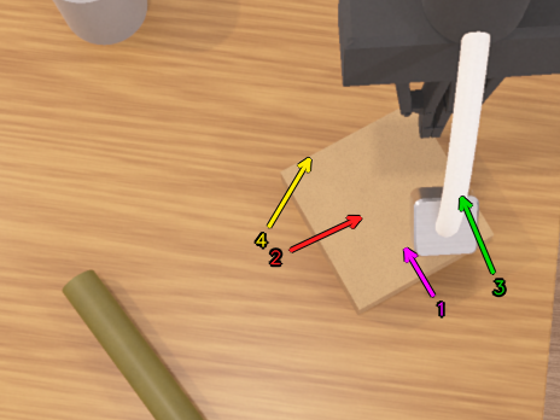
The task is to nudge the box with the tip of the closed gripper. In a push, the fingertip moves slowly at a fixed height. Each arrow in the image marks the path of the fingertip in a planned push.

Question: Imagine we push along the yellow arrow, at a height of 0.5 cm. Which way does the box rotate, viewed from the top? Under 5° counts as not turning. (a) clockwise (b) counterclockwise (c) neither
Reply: a

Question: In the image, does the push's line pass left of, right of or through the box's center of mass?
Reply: Left of it

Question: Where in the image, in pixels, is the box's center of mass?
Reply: (385, 208)

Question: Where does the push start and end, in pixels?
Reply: From (269, 226) to (308, 159)
